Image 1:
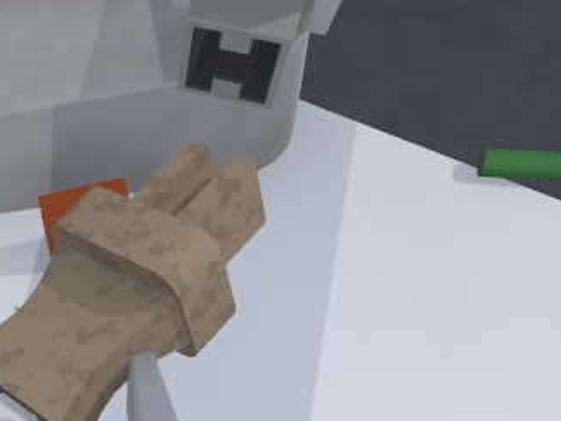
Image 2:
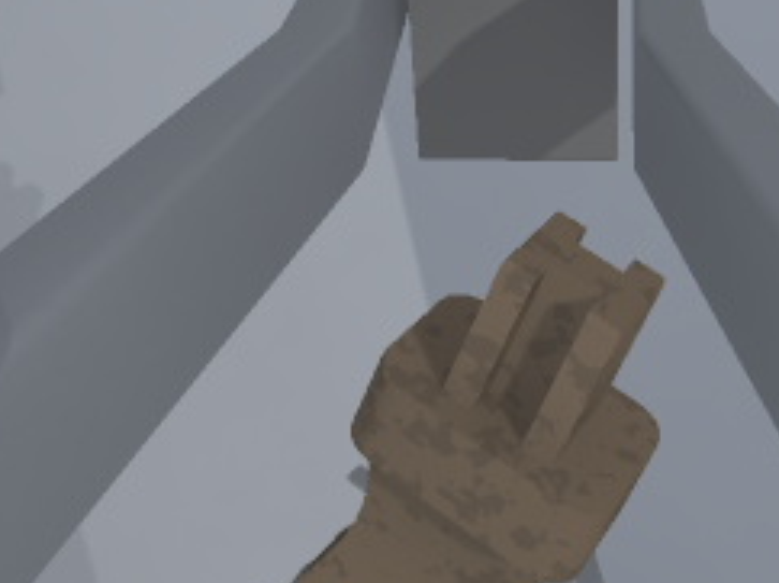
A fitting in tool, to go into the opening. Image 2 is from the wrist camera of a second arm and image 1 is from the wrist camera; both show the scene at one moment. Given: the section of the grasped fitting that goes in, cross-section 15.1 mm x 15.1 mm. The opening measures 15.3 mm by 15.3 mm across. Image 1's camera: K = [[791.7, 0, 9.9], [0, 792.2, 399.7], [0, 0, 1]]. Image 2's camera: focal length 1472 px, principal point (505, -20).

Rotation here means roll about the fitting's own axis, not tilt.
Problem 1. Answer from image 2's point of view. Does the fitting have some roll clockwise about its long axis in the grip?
Yes
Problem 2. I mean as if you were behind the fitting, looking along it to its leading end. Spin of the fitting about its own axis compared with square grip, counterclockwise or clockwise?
Counterclockwise
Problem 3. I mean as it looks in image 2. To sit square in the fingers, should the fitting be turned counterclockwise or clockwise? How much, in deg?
24° counterclockwise
